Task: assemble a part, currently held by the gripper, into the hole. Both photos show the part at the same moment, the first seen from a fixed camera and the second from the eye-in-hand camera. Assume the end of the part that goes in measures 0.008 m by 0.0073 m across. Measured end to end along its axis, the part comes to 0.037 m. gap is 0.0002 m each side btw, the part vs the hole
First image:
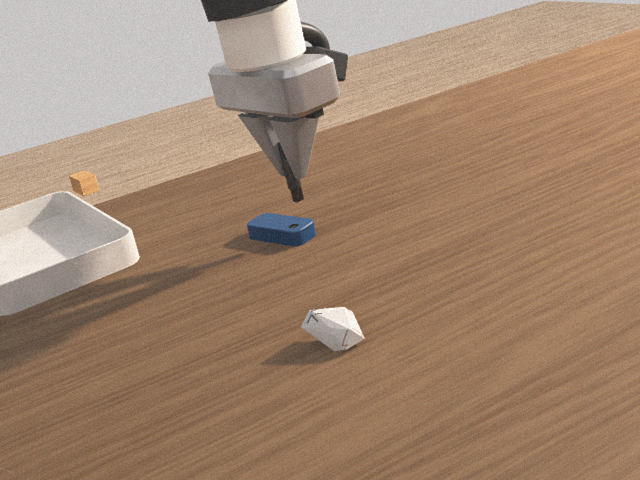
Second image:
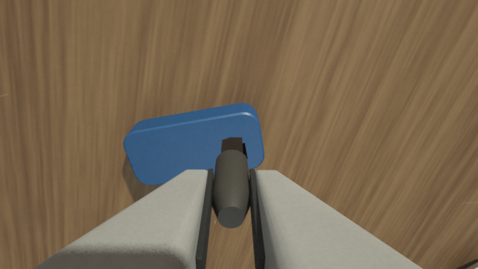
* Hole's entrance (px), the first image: (293, 226)
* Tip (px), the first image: (297, 200)
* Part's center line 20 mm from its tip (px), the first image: (292, 178)
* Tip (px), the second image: (231, 146)
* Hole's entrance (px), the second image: (237, 152)
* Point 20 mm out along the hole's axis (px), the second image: (239, 177)
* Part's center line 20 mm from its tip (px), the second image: (231, 178)
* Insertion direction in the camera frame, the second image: [-0.04, -0.41, 0.91]
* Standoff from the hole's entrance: 18.3 mm
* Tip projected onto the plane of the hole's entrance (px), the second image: (231, 127)
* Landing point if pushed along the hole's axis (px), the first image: (301, 220)
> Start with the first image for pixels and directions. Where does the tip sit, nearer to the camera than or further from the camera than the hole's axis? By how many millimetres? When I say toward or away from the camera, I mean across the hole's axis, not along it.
9.6 mm further
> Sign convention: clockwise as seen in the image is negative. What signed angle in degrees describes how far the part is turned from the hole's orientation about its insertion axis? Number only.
-11
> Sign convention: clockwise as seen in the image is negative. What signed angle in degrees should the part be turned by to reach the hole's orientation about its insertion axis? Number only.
11
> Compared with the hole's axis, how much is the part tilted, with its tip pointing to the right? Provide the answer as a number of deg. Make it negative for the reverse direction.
2
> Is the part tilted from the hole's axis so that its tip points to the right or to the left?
Right
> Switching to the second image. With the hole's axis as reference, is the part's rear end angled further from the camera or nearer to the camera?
Further
